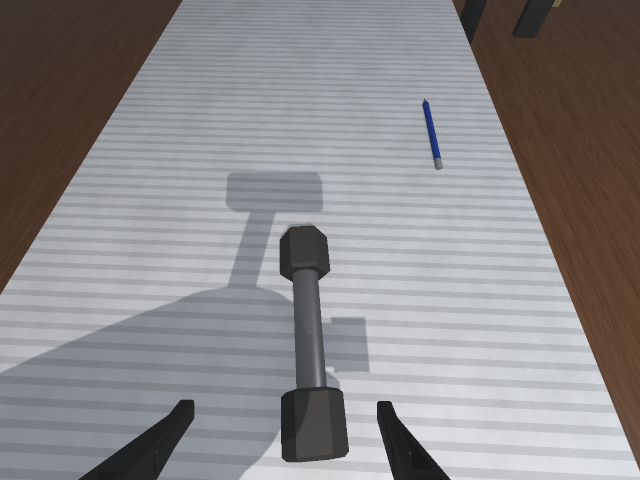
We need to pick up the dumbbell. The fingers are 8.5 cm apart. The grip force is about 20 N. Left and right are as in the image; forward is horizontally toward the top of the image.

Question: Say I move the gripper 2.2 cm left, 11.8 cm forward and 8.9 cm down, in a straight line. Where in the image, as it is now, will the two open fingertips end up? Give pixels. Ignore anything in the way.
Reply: [231, 269] and [325, 270]

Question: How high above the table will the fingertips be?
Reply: 3.7 cm

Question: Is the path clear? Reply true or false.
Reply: true

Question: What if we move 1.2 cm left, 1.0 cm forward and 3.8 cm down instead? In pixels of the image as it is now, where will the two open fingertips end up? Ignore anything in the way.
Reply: [200, 395] and [345, 396]

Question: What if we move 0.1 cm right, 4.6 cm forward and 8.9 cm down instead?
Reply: [247, 350] and [356, 351]

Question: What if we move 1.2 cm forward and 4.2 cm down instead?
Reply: [222, 391] and [364, 392]
